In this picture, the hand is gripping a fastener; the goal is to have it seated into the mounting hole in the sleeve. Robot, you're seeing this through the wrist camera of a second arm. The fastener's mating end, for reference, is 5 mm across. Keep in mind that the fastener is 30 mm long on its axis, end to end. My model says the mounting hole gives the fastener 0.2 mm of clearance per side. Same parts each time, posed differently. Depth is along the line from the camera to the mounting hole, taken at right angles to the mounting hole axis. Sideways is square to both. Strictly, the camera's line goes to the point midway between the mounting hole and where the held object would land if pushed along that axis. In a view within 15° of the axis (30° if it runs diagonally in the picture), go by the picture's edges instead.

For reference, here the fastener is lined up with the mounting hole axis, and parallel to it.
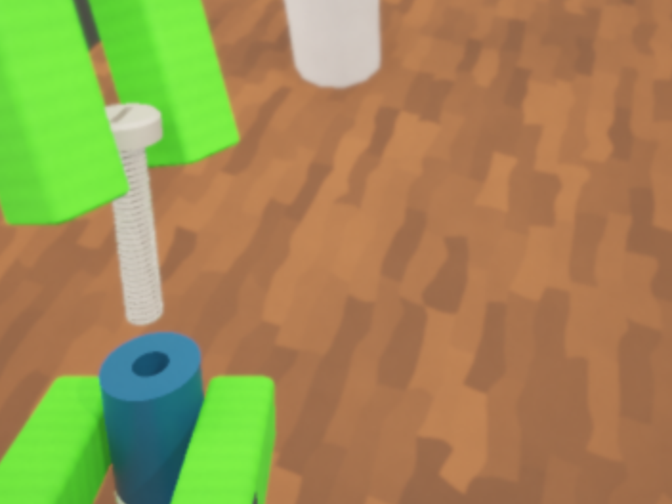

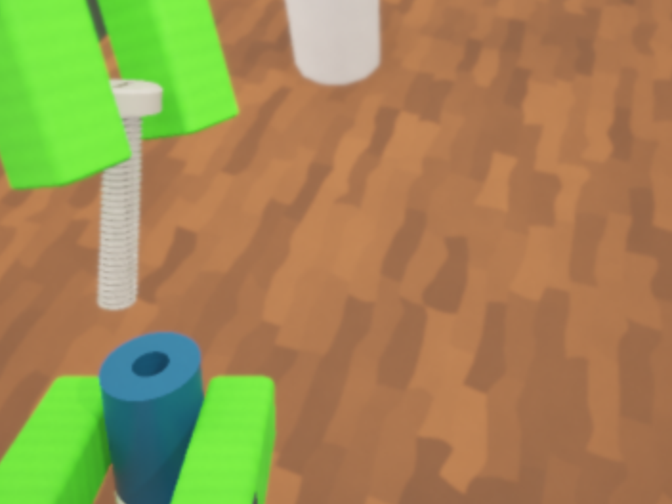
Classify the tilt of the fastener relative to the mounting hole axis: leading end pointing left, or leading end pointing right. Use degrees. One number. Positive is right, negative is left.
-8
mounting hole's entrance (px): [150, 363]

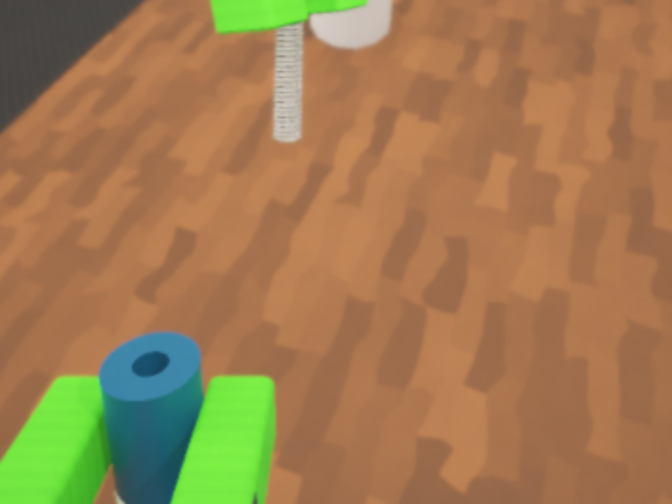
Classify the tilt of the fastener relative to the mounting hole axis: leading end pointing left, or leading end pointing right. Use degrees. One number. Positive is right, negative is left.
-4
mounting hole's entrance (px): [150, 363]

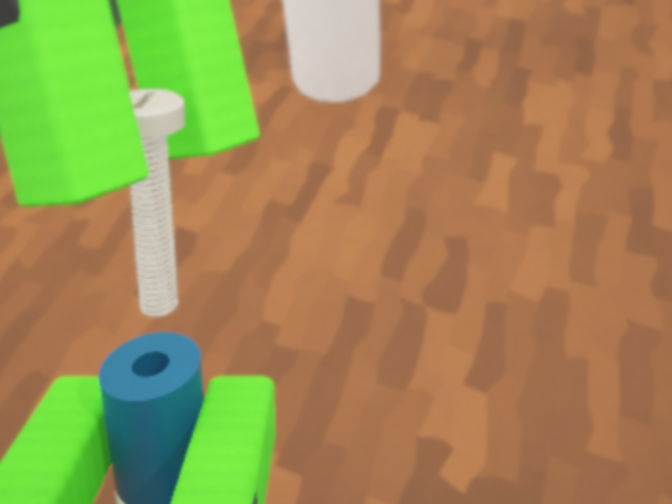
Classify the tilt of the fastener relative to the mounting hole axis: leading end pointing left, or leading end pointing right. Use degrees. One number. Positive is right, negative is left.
-2
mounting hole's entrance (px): [150, 363]

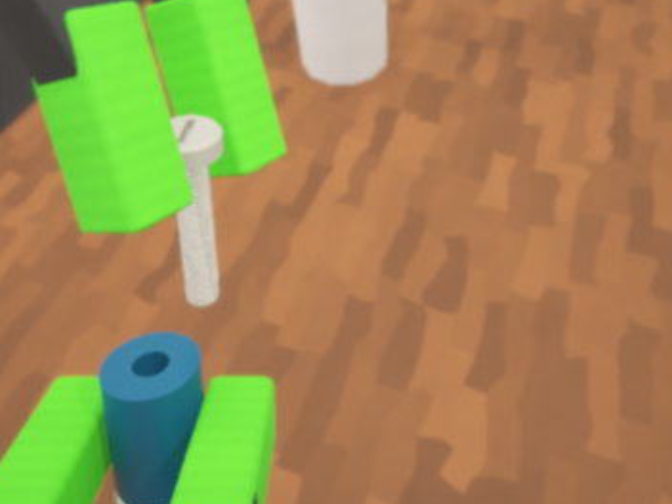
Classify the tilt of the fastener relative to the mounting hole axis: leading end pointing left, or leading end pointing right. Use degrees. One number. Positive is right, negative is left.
1
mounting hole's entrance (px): [150, 363]
